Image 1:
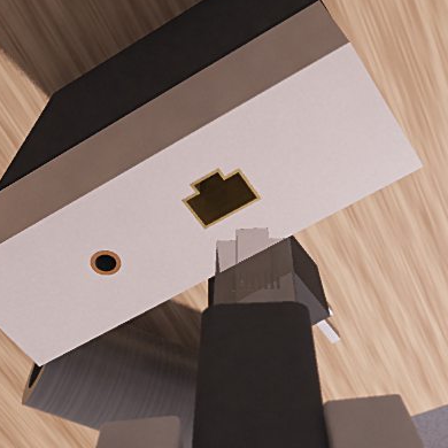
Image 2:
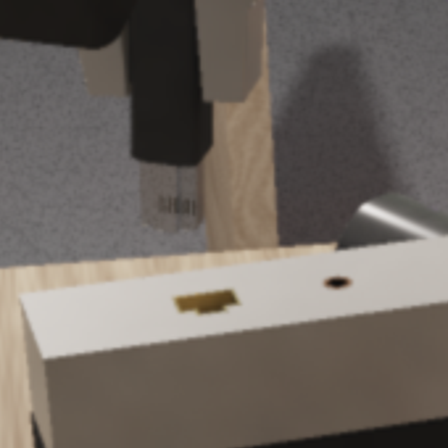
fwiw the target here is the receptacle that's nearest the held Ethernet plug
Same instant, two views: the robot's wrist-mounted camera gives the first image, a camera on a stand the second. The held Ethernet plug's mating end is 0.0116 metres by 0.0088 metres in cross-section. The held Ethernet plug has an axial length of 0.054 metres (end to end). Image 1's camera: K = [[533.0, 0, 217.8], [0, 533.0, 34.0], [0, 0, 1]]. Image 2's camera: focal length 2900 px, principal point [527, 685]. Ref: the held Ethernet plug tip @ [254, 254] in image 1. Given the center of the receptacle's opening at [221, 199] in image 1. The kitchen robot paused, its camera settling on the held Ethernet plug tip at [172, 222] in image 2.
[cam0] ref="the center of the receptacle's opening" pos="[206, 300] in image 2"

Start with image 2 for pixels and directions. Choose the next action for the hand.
Tilt the held Ethernet plug's tail end 3.8° to the left, pivoting on its tip. Turn it 27.5° anticlockwise, as seen from its tail end. Move the held Ethernet plug 5.7 mm to the right and 1.3 mm further from the camera. Then push it straight in.
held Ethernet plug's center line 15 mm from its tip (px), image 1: [257, 338]
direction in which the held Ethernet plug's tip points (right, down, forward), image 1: [0.03, -0.37, 0.93]
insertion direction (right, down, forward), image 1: [-0.02, -0.33, 0.94]
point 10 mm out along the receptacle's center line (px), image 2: [203, 256]
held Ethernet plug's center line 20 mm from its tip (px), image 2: [172, 129]
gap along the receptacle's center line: 18.7 mm
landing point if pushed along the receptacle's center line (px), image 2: [179, 305]
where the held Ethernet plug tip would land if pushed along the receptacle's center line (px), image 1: [246, 184]
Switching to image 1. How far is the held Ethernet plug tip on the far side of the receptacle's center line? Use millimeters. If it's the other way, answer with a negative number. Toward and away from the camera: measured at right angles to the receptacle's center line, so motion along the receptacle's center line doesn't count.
-2.9
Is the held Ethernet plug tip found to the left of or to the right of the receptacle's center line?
right
